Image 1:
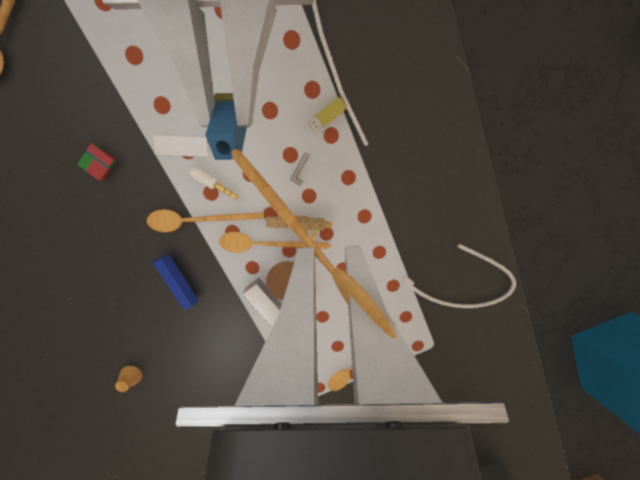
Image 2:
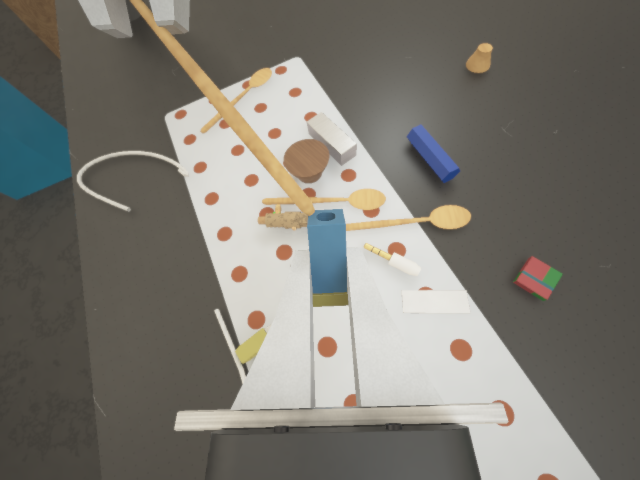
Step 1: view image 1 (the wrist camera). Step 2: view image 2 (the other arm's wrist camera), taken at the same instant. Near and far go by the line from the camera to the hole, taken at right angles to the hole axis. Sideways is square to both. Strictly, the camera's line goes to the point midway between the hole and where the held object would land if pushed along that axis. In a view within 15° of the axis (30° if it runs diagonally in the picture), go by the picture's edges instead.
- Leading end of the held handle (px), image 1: [234, 152]
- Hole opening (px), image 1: [223, 148]
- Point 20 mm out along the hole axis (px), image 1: [217, 170]
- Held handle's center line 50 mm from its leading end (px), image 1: [275, 201]
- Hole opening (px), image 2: [325, 216]
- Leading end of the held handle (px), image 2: [311, 212]
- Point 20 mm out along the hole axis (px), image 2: [323, 172]
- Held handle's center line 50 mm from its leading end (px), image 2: [235, 120]
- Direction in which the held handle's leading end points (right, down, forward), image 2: [0.61, 0.71, 0.35]
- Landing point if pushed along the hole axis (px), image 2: [312, 215]
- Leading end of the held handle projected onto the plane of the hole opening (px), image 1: [235, 151]
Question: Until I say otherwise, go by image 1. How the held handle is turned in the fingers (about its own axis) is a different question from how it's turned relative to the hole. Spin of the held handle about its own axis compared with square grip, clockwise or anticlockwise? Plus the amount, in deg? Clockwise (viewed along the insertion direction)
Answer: Clockwise, 0.5 degrees
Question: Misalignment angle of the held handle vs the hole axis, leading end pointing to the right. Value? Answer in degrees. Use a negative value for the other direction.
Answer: -30.3
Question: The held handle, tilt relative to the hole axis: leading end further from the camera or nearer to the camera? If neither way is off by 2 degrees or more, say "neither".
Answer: Further
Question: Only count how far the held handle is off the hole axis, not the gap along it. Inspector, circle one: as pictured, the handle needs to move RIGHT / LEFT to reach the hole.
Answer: Left
